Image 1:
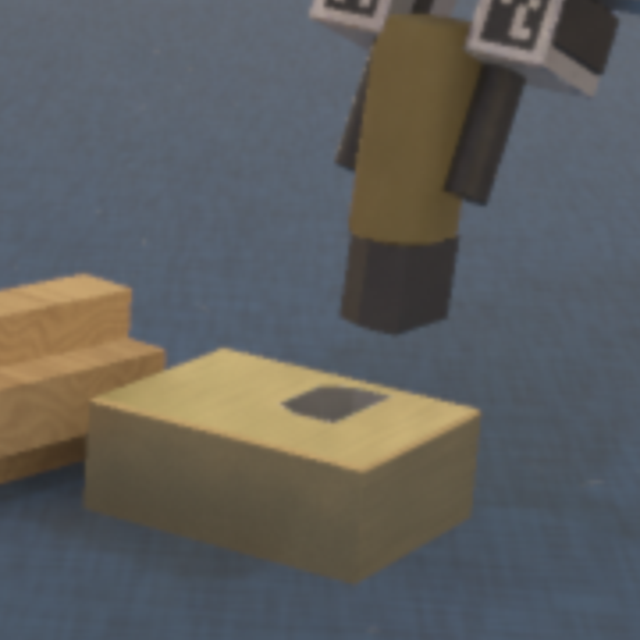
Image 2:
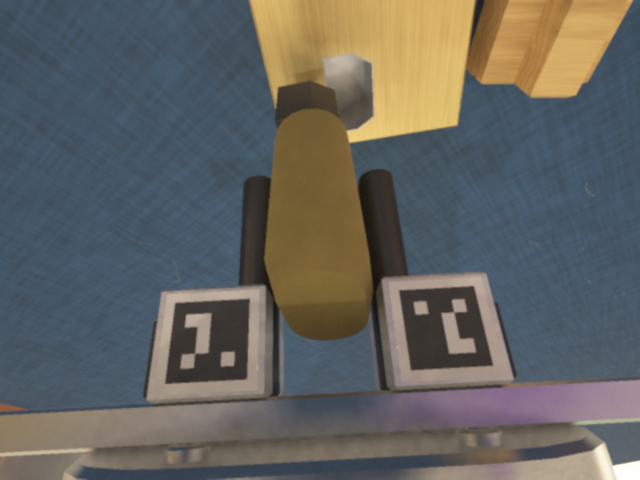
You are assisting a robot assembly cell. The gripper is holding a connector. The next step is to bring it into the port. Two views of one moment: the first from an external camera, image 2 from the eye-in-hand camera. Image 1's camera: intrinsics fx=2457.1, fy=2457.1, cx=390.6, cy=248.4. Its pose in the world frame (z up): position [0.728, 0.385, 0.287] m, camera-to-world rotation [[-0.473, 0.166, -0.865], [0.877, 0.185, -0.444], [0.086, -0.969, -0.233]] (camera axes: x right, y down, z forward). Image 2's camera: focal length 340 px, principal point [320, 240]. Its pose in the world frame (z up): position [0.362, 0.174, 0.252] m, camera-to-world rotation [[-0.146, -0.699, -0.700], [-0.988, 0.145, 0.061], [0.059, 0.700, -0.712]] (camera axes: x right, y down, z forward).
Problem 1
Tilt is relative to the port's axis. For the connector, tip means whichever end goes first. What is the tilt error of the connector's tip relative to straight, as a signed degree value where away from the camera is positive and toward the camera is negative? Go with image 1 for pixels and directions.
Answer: -2°
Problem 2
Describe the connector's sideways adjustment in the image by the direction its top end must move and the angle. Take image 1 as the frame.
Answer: Left, 3°
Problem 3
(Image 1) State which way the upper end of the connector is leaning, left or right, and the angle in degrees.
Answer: Right, 3 degrees
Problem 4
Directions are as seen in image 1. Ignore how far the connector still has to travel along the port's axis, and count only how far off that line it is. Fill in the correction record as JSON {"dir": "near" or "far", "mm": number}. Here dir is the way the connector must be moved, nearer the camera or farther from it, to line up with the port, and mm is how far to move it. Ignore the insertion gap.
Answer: {"dir": "far", "mm": 7.7}
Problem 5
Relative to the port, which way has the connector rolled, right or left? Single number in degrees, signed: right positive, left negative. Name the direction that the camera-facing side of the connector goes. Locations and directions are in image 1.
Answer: 2
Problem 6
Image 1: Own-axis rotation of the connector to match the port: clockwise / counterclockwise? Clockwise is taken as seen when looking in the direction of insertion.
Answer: clockwise
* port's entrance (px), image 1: [331, 402]
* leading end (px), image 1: [390, 319]
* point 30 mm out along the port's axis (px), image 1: [344, 255]
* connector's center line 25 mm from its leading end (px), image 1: [408, 193]
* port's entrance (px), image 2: [350, 95]
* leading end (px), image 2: [314, 123]
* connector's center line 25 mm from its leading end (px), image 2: [317, 180]
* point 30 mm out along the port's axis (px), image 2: [364, 141]
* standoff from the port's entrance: 20.0 mm
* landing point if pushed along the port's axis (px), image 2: [311, 94]
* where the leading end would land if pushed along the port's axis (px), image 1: [381, 418]
